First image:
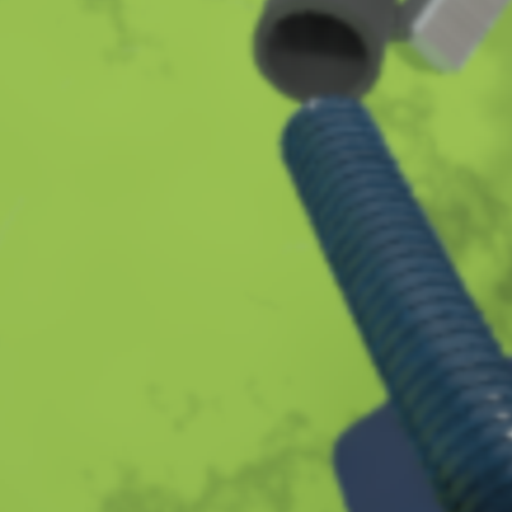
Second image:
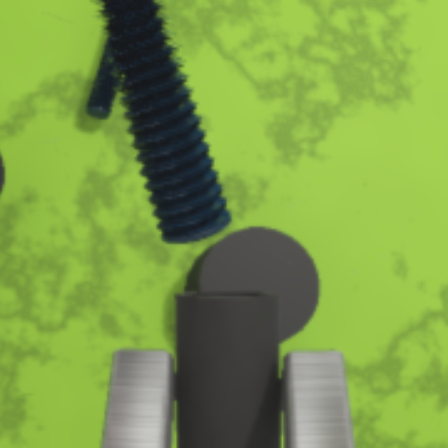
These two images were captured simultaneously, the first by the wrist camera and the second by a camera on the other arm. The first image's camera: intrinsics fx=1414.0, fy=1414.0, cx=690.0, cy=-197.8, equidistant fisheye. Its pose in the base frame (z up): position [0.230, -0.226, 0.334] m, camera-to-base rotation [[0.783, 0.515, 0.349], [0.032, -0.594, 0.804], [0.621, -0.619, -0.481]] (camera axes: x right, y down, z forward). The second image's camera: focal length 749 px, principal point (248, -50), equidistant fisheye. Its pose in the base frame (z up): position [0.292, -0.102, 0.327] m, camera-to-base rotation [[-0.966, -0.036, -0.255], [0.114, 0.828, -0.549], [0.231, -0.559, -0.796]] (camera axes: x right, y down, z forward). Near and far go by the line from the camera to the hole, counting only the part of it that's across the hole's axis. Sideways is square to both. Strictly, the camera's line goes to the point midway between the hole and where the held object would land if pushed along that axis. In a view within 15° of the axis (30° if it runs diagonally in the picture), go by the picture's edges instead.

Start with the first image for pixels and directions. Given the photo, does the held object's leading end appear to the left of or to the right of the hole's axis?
Right
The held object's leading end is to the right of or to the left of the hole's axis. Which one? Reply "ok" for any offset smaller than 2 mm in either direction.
Right
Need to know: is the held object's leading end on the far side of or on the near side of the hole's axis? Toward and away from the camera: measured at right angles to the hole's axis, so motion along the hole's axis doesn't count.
Far side
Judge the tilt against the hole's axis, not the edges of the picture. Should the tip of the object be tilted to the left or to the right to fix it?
The tip should be tilted to the right.
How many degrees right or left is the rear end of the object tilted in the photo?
24° right.
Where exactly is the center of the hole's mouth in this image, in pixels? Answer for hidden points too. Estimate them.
(316, 54)
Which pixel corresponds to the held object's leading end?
(326, 135)
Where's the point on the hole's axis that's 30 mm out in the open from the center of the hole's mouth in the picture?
(266, 228)
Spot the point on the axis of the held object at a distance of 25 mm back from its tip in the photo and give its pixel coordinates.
(396, 278)
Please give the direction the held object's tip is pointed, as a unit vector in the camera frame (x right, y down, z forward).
[-0.47, -0.38, 0.80]
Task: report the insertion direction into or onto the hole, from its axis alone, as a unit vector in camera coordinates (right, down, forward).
[-0.05, -0.43, 0.90]
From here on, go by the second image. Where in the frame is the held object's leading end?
(197, 230)
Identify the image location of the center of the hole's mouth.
(227, 294)
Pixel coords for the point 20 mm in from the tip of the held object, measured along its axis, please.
(159, 110)
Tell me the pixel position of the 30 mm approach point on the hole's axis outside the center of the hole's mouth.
(225, 106)
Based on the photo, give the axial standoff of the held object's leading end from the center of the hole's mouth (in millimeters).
10 mm
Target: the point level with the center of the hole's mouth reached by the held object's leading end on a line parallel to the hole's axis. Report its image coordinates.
(197, 294)
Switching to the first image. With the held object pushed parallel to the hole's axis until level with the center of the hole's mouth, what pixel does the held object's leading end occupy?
(340, 82)
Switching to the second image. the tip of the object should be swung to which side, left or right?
left
